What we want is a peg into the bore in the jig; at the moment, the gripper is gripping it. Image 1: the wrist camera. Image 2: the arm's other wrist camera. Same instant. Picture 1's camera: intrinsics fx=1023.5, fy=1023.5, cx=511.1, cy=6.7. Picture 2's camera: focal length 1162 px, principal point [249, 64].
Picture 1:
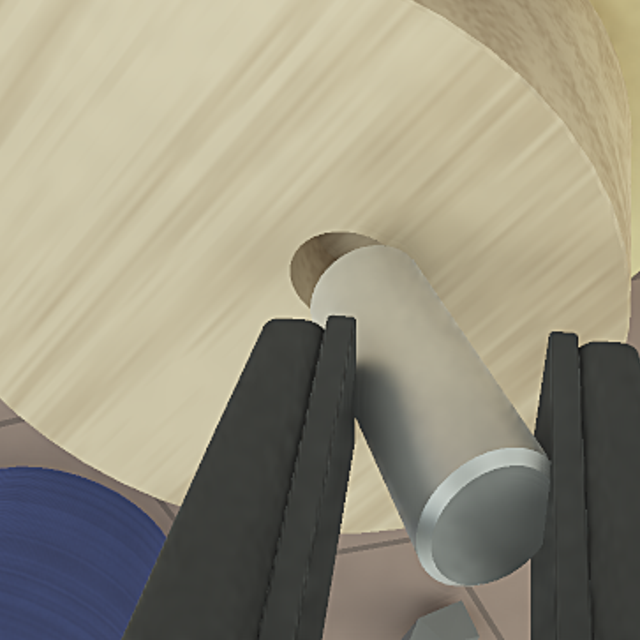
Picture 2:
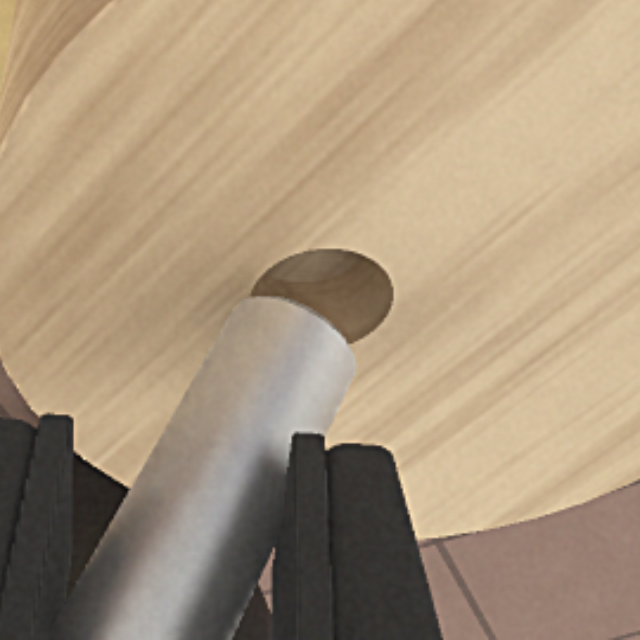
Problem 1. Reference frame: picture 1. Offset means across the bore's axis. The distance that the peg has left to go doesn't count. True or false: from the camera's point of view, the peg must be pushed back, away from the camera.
True
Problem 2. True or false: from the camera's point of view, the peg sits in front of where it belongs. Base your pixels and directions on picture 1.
True
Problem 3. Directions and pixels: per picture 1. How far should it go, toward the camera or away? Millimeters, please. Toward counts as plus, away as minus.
-2 mm
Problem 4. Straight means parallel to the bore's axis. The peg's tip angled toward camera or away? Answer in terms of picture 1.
away
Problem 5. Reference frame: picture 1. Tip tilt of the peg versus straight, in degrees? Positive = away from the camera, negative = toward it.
+21°
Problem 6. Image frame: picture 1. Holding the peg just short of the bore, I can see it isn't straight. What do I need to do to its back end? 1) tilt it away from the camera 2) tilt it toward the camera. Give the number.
1
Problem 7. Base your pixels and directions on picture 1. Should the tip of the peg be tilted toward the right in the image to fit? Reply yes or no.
yes
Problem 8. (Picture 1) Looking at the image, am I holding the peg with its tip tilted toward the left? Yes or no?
Yes
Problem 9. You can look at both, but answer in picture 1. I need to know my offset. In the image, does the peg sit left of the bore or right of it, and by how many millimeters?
Right of it, 2 mm
